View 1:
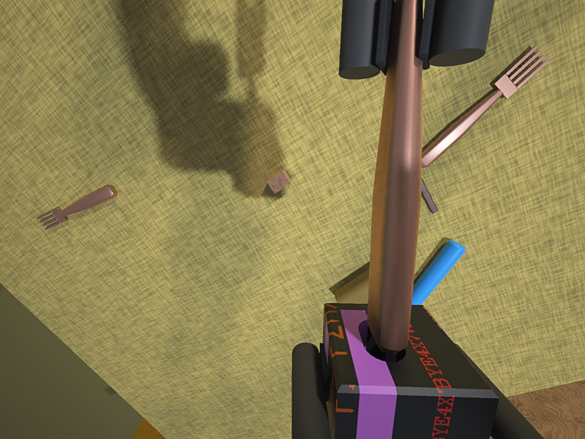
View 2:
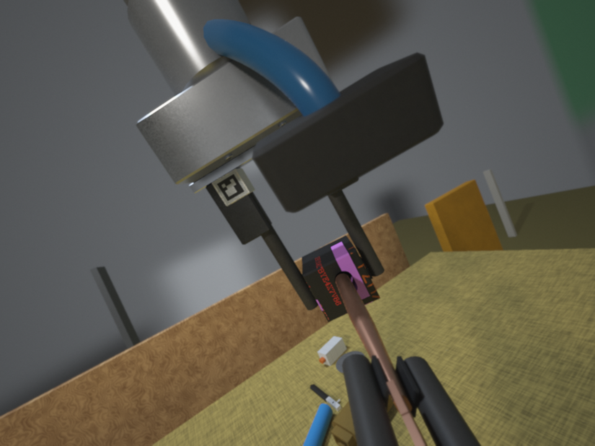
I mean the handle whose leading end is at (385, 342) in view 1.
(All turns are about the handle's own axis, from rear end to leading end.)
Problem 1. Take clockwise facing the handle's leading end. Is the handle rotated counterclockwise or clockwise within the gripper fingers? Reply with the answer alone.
Clockwise
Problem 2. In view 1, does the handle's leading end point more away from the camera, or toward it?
Away
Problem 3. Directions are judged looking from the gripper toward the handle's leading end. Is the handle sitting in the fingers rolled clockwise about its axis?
No
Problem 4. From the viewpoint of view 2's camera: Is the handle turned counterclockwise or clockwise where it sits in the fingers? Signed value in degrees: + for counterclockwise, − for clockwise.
30
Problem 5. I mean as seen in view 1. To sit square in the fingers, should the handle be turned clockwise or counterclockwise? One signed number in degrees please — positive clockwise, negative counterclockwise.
30
